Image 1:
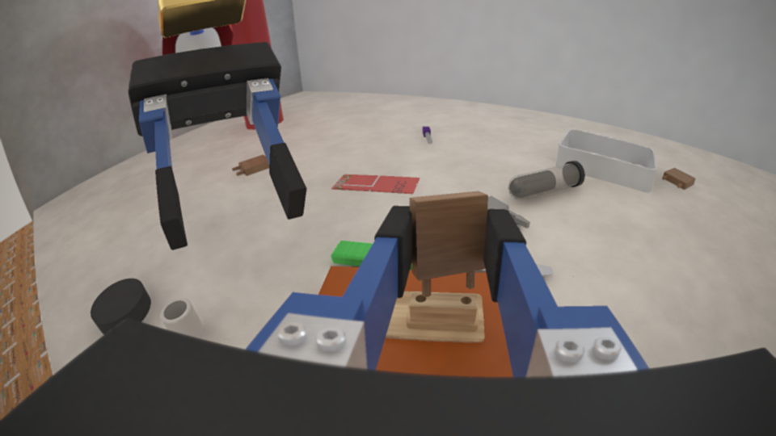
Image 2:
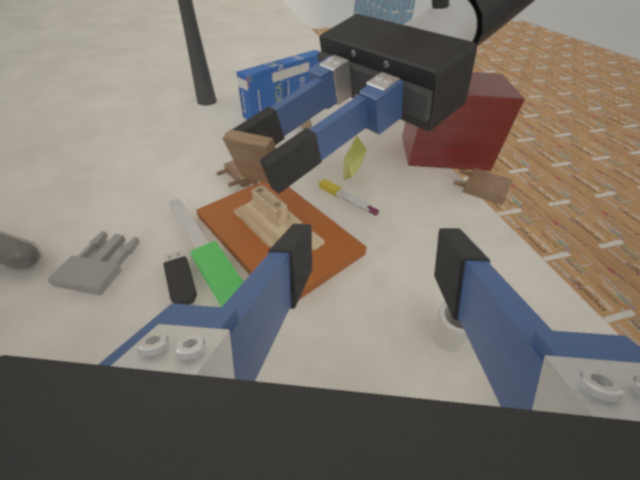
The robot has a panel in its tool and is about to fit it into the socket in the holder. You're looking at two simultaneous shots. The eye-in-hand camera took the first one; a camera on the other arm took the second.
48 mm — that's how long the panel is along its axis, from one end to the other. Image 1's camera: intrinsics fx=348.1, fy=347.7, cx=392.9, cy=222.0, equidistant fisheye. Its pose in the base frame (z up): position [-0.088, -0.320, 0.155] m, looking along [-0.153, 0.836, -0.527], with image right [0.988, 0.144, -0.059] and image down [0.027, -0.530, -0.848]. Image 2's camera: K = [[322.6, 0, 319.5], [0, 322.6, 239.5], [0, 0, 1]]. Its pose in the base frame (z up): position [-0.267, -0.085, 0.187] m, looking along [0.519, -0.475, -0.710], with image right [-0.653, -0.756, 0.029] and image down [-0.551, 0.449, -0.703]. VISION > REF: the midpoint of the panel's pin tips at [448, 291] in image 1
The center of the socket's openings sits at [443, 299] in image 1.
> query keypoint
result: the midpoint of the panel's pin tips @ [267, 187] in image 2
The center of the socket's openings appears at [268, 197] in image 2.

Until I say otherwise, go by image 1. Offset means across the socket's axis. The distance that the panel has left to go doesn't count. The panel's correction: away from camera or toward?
Away from the camera.
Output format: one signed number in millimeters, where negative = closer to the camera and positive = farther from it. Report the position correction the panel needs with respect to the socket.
1.5
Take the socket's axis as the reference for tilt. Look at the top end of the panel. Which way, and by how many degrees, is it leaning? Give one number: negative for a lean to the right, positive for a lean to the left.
+2°
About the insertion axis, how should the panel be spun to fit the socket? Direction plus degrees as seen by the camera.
CW 23°
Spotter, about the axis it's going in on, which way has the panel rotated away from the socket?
Counterclockwise
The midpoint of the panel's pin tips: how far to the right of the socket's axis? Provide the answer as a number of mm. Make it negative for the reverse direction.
+2.5
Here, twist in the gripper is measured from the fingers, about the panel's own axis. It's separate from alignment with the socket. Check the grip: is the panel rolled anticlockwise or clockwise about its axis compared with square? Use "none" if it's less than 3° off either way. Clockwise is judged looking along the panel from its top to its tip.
anticlockwise
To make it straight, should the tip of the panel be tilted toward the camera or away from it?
The tip should be tilted 15° away from the camera.
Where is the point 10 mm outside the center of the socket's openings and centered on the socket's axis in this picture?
[444, 285]
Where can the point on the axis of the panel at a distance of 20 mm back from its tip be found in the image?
[449, 254]
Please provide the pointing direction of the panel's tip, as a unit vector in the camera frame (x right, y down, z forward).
[0.05, 0.96, 0.28]
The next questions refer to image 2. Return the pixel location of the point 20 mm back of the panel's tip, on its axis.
[259, 168]
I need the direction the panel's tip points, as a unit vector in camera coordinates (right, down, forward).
[0.15, 0.54, 0.83]
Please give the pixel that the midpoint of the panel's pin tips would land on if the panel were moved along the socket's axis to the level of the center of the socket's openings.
[268, 194]
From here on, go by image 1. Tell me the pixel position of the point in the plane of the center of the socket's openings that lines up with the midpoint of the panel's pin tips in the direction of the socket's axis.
[448, 301]
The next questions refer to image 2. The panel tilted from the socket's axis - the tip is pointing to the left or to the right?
right
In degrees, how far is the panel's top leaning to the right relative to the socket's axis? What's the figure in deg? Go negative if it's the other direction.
-12
